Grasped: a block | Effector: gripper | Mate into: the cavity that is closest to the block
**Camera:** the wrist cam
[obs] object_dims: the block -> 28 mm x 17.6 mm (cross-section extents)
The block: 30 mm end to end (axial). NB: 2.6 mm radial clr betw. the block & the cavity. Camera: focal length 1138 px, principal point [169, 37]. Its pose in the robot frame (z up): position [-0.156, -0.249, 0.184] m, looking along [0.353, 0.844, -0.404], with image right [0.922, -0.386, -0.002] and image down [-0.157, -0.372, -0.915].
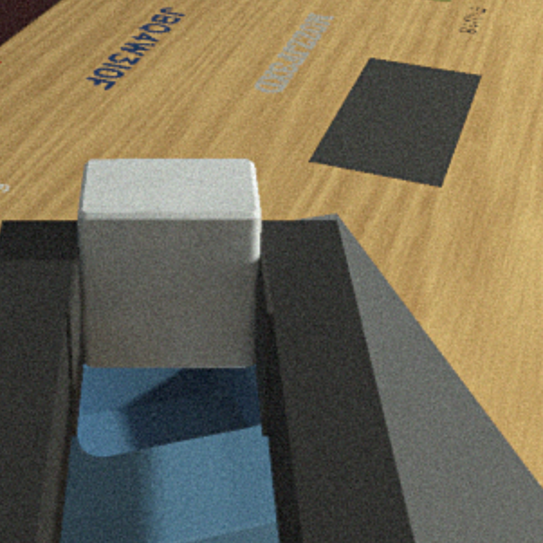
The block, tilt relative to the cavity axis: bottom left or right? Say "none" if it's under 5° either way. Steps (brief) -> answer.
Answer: Bottom at [169, 335]
20 mm back along its center line: [169, 235]
If it were straight, that would be at [169, 235]
The difference has a component of 0.2 px left
At about 6.19 px/mm, that's 0.2 / 6.19 = 0.0 mm
Its back end leans asin(0.0 / 20) = 0° that way
Final answer: none
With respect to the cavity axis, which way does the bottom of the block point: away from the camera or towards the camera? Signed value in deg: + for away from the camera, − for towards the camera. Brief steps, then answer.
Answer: If it were straight, the block would be seen about 52° from end-on
It's seen about 52° from end-on
Its back end leans 52 - 52 = 0°
Final answer: 0
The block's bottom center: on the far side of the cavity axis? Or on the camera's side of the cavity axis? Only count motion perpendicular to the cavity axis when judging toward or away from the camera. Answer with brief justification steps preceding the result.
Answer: Bottom at [169, 335], cavity at [162, 390]
Gap along the axis ≈ 16.4 mm
Pushed straight in, it lands at [169, 411]
Its miss has a component of 21.1 px towards the camera
Scale that way ≈ 3.94 px/mm
Offset = 21.1 / 3.94 = 5.4 mm
Final answer: Camera's side
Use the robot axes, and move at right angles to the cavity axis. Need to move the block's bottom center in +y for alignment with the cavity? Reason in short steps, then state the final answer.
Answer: Move right ≈ -1.3 mm, along [0.92, -0.38, 0.00]
Move away from the camera ≈ 5.3 mm, along [0.38, 0.92, 0.00]
y: -1.3 × -0.38 + 5.3 × 0.92 = 5.4 mm
Final answer: Yes
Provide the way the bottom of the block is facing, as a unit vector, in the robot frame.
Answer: [0.00, 0.00, -1.00]
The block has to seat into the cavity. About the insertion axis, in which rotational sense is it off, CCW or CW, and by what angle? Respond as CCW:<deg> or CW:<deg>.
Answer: CW:15
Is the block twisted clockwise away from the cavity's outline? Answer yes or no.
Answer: Yes
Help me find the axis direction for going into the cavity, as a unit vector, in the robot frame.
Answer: [0.00, 0.00, -1.00]
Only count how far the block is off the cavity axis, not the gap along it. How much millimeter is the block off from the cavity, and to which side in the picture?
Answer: 1.3 mm to the right
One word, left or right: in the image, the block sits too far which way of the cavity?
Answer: right
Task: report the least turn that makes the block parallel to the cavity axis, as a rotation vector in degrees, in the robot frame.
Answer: [0, 0, 0]
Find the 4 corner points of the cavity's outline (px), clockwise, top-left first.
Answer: [59, 366], [231, 335], [272, 416], [84, 454]
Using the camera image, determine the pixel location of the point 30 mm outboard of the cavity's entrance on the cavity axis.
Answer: [162, 249]
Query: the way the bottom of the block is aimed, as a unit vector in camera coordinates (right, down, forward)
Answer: [0.00, 0.92, 0.40]
